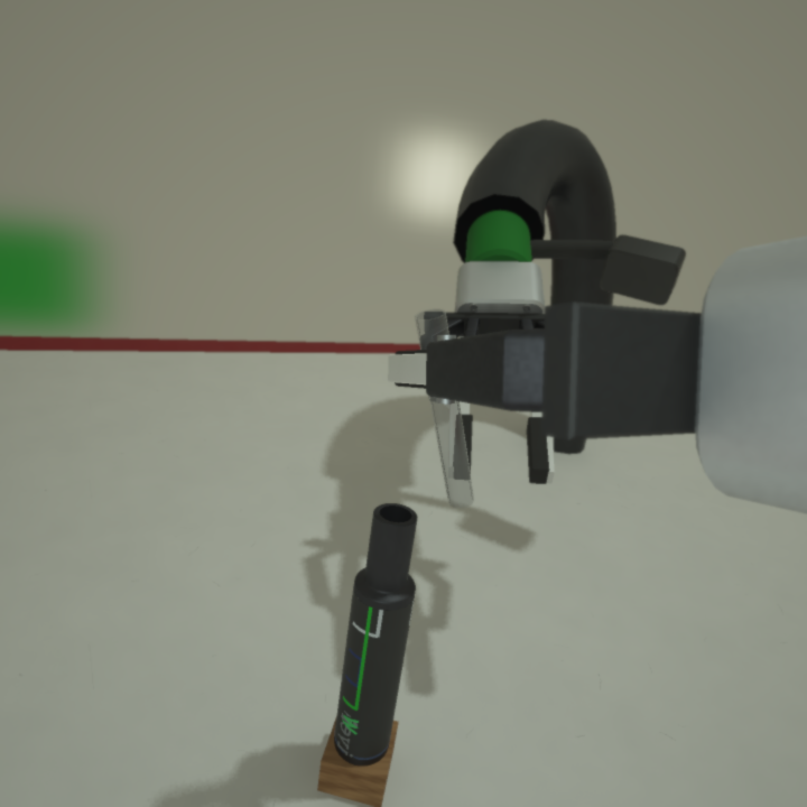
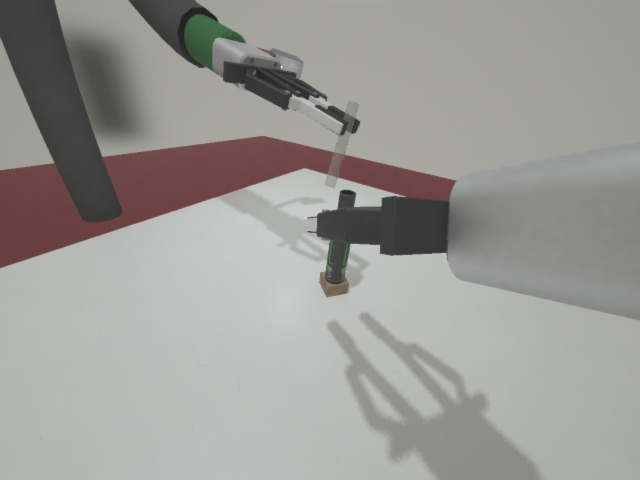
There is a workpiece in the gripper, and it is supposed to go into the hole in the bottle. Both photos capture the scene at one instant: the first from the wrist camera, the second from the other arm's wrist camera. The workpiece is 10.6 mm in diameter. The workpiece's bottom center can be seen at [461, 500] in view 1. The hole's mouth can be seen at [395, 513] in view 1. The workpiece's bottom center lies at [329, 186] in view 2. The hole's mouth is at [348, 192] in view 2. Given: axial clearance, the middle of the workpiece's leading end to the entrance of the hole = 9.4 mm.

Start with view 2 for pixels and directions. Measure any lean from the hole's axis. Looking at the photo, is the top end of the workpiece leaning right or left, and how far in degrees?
Right, 9°
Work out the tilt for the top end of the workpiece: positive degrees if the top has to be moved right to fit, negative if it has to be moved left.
-9°
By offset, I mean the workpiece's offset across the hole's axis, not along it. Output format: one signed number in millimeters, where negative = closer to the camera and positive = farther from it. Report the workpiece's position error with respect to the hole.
-15.7
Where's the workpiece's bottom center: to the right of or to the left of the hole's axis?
Left
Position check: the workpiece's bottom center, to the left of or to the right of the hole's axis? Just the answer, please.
Left
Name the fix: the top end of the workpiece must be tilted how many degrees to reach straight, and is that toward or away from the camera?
18 degrees toward the camera
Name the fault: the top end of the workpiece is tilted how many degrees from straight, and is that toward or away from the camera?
18 degrees away from the camera
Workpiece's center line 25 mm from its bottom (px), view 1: [452, 448]
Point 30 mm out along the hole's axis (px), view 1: [405, 446]
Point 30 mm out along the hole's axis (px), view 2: [352, 164]
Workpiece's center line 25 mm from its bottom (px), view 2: [336, 162]
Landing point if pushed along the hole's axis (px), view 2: [328, 195]
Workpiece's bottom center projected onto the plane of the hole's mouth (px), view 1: [457, 520]
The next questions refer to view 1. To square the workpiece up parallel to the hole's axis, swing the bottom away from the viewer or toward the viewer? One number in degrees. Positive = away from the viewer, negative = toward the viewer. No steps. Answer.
-12
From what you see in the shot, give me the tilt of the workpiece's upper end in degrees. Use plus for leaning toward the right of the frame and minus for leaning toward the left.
-17°
